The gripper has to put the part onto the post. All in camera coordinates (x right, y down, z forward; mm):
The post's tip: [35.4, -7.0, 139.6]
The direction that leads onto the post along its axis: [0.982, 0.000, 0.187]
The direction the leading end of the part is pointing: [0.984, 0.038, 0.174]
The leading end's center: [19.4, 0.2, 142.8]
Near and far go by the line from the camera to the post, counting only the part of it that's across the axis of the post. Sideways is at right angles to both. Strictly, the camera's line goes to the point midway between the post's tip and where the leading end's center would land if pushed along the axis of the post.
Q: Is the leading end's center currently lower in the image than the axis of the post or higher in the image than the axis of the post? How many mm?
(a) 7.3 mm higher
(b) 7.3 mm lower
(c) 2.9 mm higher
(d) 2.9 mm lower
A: b
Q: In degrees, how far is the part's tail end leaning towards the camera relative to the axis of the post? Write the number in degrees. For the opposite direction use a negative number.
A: -1
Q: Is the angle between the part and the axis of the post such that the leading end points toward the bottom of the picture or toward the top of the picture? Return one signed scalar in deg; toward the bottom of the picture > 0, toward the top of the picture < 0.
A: 2
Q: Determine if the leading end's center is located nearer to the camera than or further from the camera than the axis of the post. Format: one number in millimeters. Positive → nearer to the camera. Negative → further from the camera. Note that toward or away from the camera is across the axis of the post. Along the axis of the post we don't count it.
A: -5.9
